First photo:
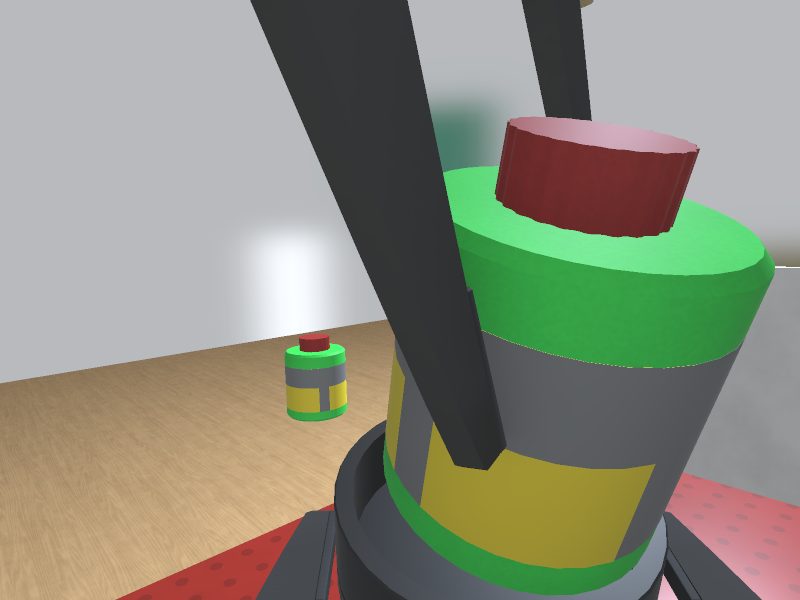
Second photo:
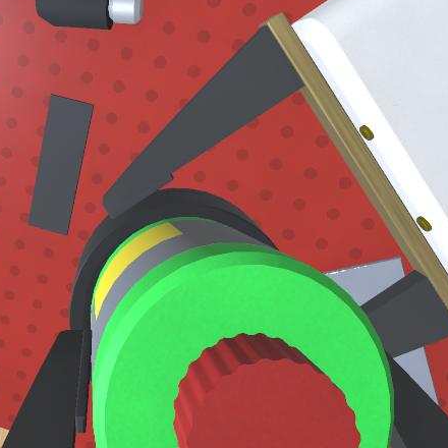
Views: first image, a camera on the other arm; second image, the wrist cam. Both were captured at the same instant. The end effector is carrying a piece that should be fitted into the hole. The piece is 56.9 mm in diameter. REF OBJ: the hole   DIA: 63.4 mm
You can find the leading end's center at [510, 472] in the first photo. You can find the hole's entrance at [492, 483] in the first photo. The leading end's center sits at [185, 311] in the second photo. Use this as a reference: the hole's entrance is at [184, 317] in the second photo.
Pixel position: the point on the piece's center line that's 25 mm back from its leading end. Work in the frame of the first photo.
[534, 381]
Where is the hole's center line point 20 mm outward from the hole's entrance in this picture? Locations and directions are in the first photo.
[497, 406]
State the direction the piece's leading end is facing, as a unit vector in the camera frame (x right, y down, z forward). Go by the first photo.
[-0.09, 0.89, 0.44]
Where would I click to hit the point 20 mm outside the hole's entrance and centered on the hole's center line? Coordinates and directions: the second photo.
[193, 352]
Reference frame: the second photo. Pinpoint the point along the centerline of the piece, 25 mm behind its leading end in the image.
[204, 341]
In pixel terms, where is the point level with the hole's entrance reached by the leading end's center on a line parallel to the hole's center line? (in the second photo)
[183, 305]
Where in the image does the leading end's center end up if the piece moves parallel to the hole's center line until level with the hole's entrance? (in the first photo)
[509, 489]
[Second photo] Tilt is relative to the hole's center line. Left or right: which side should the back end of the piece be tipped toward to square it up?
Left
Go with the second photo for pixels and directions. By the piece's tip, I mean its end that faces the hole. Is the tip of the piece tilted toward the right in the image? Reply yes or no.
no
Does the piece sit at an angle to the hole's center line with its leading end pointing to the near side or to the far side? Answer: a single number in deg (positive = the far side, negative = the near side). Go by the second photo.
7.4
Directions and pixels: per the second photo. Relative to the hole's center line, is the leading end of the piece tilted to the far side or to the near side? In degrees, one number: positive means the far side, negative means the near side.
7.4
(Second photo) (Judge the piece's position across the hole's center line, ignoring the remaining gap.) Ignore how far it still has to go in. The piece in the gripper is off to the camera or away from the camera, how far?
To the camera, 4.0 mm.
